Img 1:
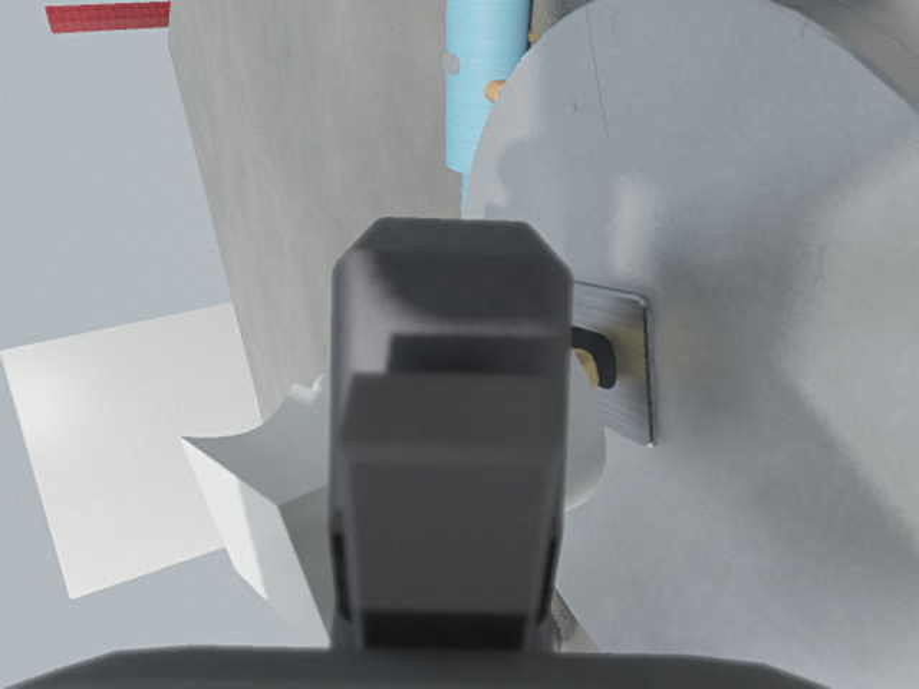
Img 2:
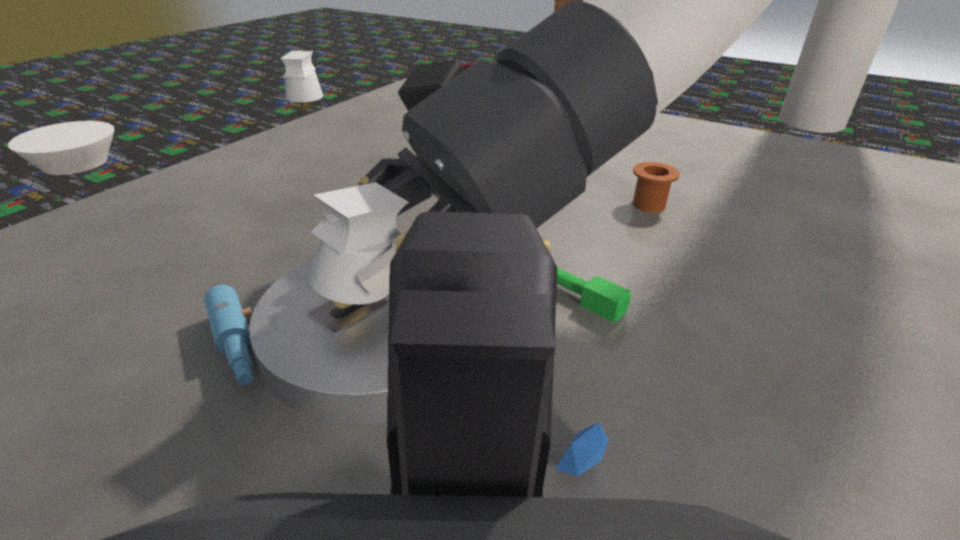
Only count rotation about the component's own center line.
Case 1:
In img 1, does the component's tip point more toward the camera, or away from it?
away
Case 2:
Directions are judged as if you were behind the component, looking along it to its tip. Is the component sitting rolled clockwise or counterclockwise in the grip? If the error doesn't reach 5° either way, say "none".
counterclockwise
